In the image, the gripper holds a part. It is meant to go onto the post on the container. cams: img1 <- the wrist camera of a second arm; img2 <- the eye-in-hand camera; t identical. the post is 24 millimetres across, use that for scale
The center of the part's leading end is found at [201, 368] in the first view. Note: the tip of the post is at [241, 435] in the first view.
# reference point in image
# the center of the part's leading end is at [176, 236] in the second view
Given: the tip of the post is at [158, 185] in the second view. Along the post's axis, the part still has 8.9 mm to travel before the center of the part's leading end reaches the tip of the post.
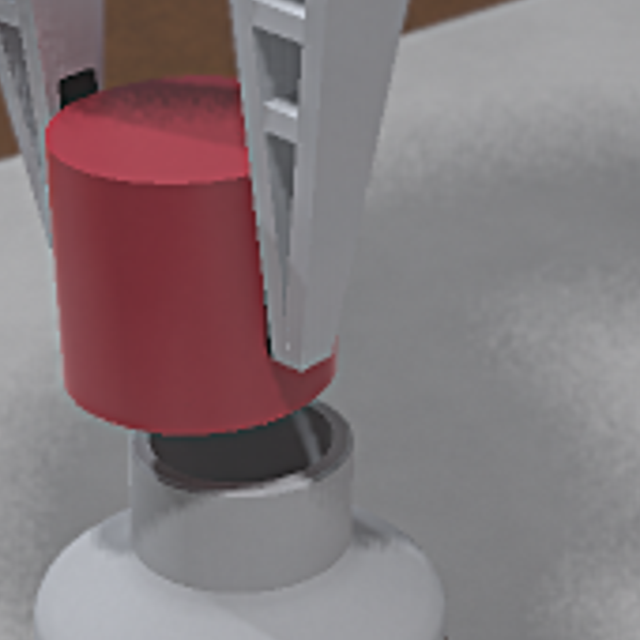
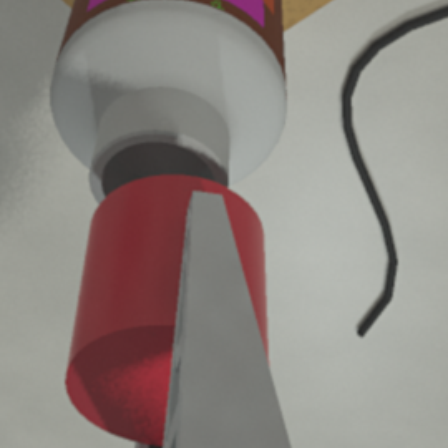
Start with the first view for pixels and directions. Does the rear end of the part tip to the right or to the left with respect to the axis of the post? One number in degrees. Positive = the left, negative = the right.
2
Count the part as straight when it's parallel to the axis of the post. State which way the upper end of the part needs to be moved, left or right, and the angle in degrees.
Right, 2 degrees
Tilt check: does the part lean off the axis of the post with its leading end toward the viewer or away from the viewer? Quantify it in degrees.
0°
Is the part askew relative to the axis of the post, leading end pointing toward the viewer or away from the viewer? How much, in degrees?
0°
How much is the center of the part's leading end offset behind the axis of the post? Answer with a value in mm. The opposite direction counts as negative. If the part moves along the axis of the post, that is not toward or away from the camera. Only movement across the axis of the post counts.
-2
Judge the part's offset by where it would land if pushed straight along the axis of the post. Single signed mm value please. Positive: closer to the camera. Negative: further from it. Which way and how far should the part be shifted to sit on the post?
-2
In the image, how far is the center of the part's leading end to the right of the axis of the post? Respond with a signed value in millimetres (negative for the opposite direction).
-4
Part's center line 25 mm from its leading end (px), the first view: [189, 148]
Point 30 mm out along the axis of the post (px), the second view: [140, 334]
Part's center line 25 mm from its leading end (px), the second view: [168, 374]
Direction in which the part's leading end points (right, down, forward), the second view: [0.04, -0.55, 0.83]
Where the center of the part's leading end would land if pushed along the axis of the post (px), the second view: [180, 196]
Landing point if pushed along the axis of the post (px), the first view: [201, 443]
